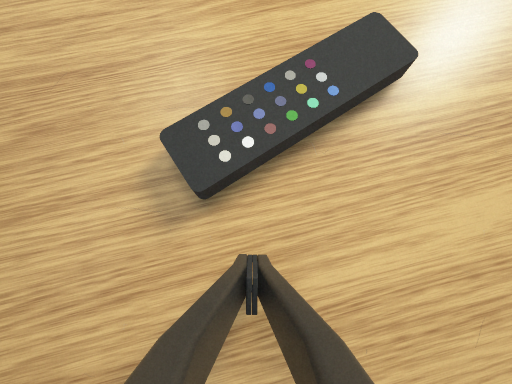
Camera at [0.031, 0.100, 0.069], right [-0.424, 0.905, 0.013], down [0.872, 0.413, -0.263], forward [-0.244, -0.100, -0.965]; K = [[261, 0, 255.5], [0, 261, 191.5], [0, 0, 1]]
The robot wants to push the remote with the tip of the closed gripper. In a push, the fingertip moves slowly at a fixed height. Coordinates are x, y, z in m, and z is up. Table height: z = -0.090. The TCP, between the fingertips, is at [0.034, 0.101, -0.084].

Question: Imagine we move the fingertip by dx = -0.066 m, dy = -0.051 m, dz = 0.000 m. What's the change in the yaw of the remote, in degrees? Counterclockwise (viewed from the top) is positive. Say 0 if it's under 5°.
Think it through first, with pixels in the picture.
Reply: The push goes from [252, 269] to [224, 137].
In the picture, it goes mostly up.
The center of mass is at [293, 100].
The push's line passes left of the center of mass.
Pushing up, left of the center of mass, turns it clockwise.
Answer: -20

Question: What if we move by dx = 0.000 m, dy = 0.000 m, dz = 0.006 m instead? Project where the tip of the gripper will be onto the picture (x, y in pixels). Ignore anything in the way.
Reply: [252, 269]

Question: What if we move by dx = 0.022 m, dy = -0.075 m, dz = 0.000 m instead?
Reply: [117, 247]
